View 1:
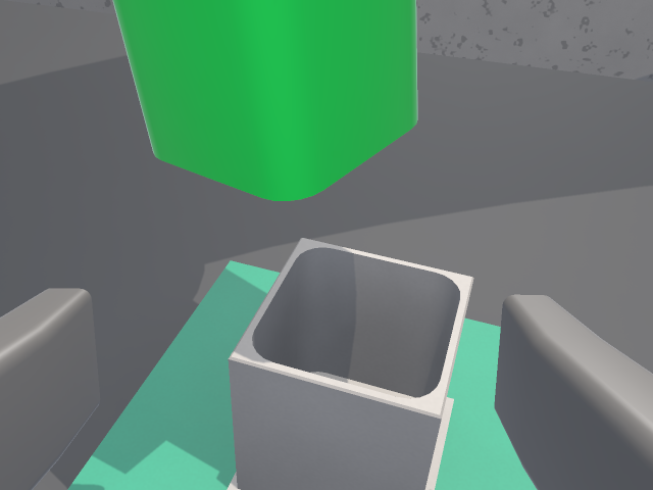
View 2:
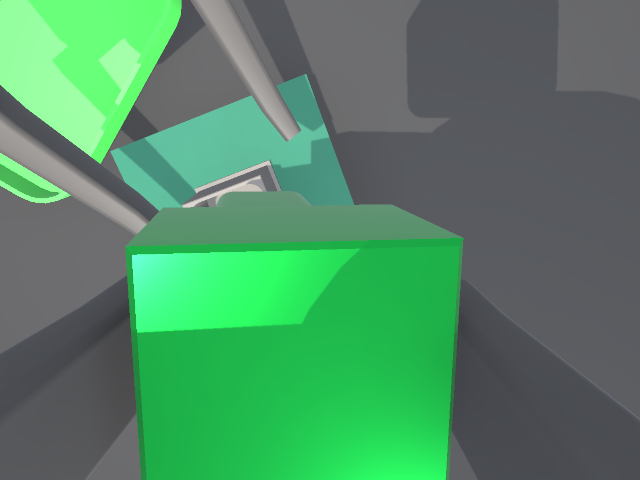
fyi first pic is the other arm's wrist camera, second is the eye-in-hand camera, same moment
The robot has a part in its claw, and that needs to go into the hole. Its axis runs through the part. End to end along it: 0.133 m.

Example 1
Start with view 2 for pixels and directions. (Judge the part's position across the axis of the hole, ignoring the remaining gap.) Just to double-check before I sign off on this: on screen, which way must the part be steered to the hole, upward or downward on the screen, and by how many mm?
Downward, 5.5 mm
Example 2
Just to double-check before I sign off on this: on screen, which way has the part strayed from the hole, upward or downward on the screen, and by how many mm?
Upward, 5.5 mm
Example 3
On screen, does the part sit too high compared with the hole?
Yes
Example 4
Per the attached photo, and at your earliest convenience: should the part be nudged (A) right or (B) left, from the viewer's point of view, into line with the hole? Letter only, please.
B
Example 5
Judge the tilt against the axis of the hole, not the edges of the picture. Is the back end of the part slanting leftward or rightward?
It slants rightward.
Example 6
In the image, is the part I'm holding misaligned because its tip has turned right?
No
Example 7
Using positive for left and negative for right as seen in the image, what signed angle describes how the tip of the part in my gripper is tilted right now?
7.5°
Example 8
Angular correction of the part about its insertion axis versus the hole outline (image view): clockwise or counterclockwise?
counterclockwise
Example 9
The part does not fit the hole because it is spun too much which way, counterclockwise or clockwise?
clockwise
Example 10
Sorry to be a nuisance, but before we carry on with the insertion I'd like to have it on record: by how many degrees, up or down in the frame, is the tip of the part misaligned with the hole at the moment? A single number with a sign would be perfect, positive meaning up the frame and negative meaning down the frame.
-2.6°
